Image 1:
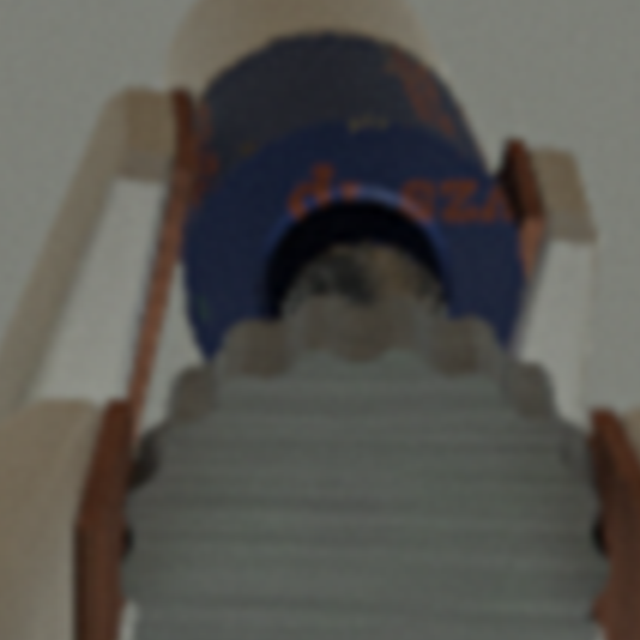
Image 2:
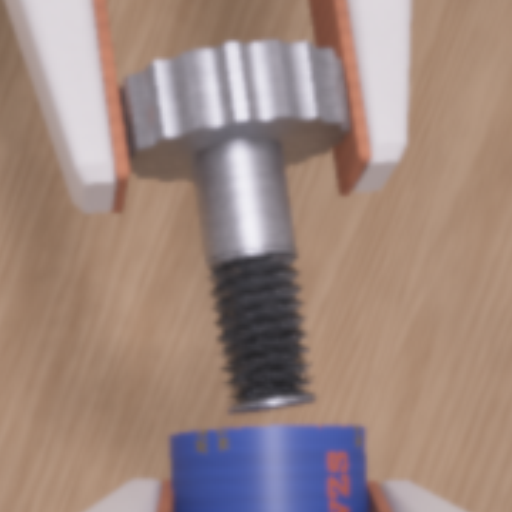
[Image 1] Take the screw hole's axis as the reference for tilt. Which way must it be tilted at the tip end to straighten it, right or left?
left

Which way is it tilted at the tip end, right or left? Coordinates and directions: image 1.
right

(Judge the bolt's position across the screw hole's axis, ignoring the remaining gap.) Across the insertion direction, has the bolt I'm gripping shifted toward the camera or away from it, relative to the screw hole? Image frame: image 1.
It has shifted away from the camera.

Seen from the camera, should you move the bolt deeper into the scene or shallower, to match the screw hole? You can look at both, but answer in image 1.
Shallower
